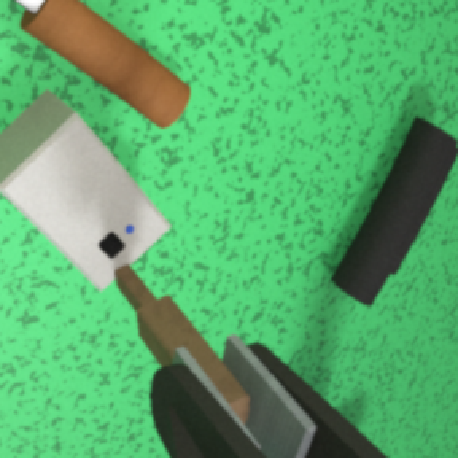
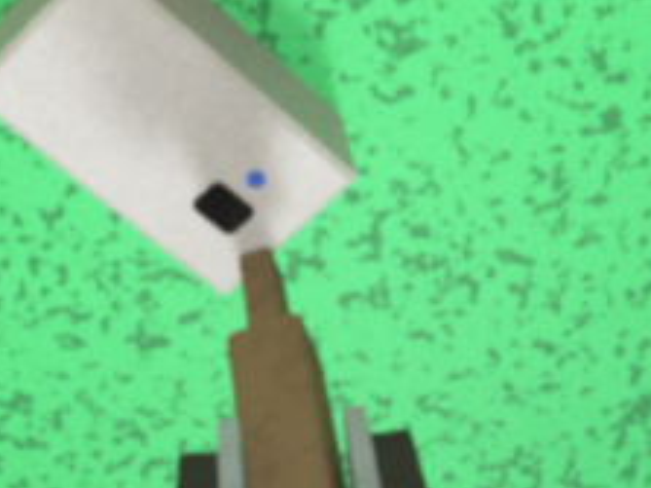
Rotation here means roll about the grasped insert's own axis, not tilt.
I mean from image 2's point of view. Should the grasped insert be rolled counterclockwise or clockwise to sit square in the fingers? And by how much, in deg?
Clockwise, 14.6°
